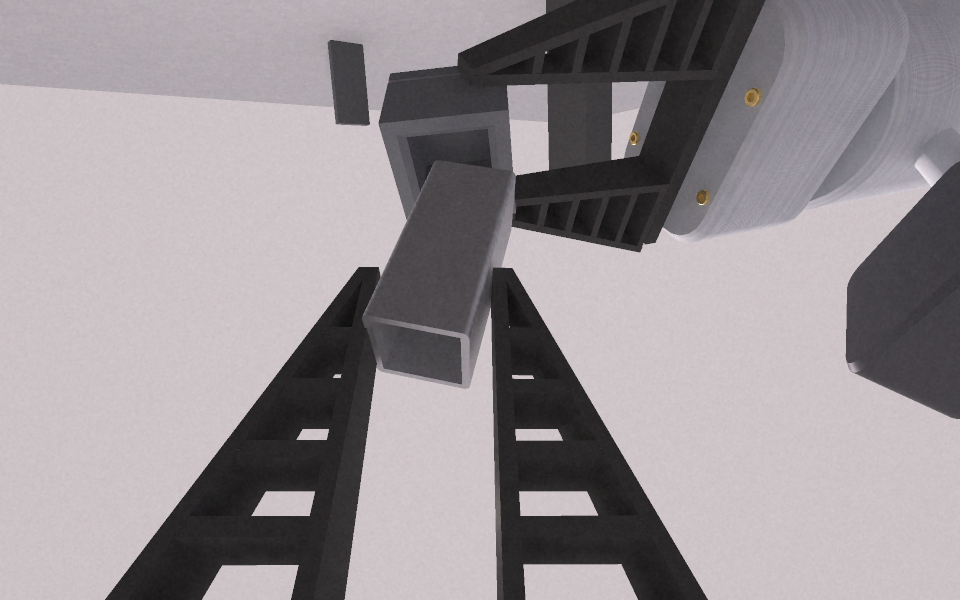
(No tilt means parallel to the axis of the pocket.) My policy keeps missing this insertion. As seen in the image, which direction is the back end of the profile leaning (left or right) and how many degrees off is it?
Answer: Left, 12.8 degrees
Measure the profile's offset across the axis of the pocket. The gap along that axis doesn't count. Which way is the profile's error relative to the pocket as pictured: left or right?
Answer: Right
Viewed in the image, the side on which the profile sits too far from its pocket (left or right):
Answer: Right
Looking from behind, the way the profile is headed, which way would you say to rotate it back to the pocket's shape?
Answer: Counterclockwise.
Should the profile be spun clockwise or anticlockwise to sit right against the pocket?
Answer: anticlockwise
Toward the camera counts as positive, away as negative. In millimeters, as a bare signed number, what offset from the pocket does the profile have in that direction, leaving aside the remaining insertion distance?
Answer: 2.4
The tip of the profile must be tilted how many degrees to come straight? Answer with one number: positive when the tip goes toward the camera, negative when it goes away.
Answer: -1.9°
